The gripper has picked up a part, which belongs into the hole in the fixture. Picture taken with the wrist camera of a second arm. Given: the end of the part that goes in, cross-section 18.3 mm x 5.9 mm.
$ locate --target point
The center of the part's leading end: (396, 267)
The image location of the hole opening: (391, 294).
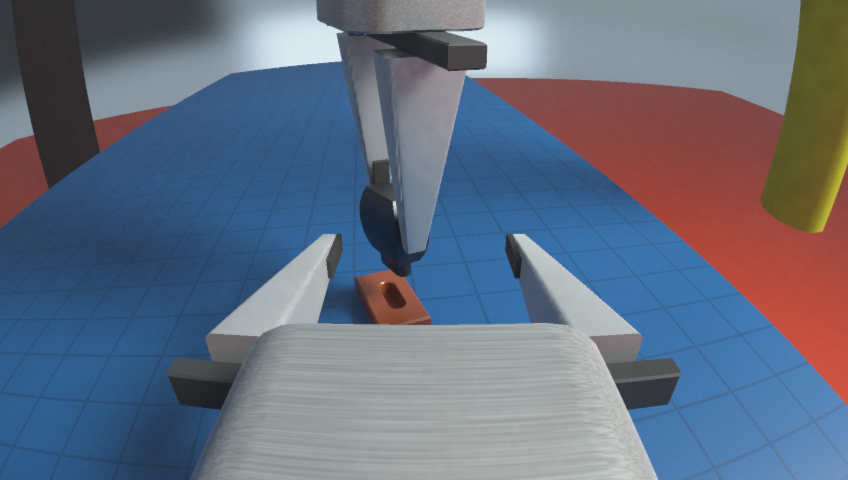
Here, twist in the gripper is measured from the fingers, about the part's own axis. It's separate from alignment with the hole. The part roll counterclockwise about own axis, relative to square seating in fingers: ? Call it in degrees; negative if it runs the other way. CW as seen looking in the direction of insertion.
10
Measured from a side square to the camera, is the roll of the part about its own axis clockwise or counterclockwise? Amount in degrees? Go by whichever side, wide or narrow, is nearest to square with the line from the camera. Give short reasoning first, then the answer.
Across its leading end, its midline runs from (389, 269) to (402, 265)
Square to the camera, that would run from (388, 267) to (403, 266)
So it's rolled about 26° counterclockwise
Final answer: Counterclockwise, 26°
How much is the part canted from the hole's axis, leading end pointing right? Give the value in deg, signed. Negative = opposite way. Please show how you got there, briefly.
Leading end at (396, 267)
30 mm back along its center line: (390, 193)
If it were straight, that would be at (392, 195)
The difference has a component of 1.6 px left
At about 2.8 px/mm, that's 1.6 / 2.8 = 0.6 mm
Its rear end leans asin(0.6 / 30) = 1° that way, so its leading end points right
Final answer: 1
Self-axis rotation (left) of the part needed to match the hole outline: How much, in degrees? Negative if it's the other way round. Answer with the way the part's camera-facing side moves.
10
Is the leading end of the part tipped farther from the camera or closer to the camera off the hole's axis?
Closer
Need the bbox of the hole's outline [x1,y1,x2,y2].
[379, 281, 405, 308]
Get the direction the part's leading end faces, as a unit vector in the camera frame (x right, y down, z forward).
[0.04, 0.90, 0.43]
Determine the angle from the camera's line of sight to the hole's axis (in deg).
54°
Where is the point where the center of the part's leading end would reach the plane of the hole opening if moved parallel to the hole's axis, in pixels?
(397, 292)
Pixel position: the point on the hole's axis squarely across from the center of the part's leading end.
(390, 268)
